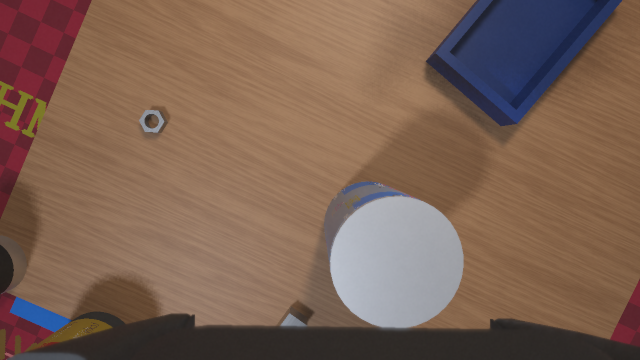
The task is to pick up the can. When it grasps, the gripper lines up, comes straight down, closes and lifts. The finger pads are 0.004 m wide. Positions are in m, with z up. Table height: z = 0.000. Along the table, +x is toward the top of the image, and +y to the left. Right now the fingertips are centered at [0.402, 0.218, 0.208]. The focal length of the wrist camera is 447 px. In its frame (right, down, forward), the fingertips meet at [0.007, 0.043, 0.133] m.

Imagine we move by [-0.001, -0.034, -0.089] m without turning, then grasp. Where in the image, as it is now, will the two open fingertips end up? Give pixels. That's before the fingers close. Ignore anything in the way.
[311, 256] and [487, 259]

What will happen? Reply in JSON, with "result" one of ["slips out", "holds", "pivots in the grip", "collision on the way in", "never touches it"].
{"result": "holds"}
